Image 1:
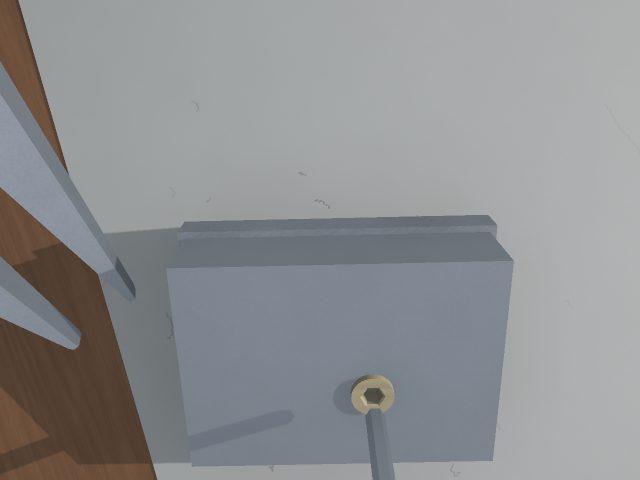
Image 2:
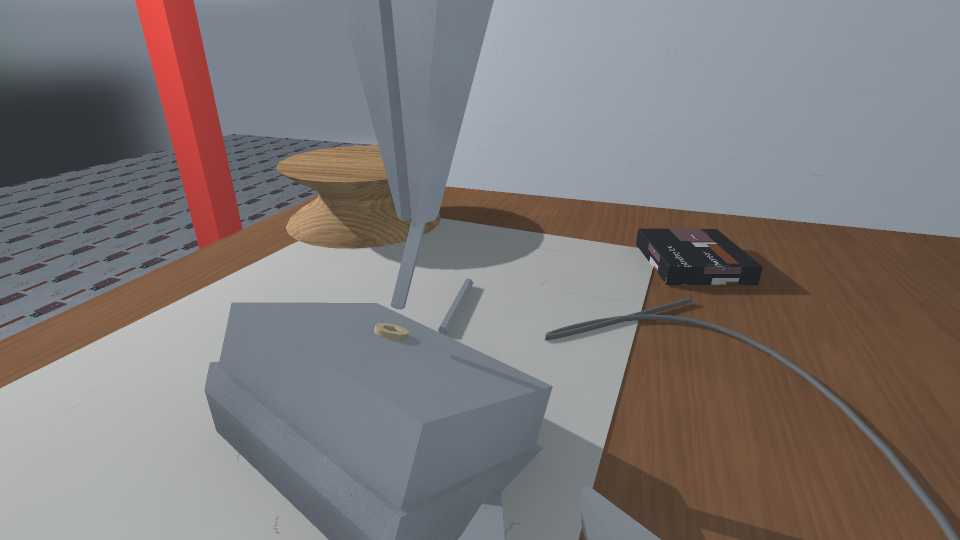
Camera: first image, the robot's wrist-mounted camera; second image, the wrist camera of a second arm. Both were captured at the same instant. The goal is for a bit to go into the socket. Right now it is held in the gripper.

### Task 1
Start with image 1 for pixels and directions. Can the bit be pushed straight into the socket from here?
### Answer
Yes. It's lined up and straight, so guide it straight in.
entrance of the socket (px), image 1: (372, 397)
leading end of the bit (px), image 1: (374, 414)
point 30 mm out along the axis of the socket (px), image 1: (383, 468)
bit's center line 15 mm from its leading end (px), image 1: (380, 451)
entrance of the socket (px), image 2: (392, 328)
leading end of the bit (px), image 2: (397, 307)
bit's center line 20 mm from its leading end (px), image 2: (409, 257)
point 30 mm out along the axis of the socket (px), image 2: (410, 254)
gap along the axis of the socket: 8.7 mm
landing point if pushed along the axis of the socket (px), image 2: (392, 328)
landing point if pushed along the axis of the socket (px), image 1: (372, 396)
